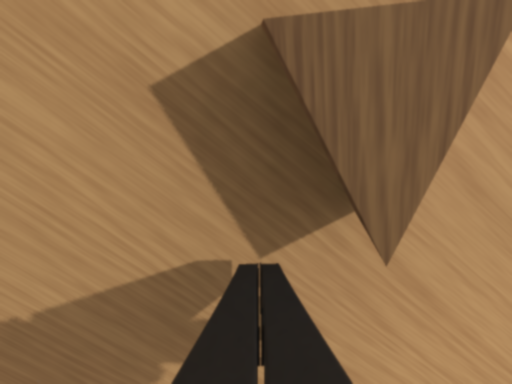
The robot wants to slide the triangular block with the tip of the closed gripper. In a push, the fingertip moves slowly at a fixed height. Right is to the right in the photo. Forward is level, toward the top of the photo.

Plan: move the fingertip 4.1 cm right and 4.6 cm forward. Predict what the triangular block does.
It slides, and turns counterclockwise by about 55° (seen from above).
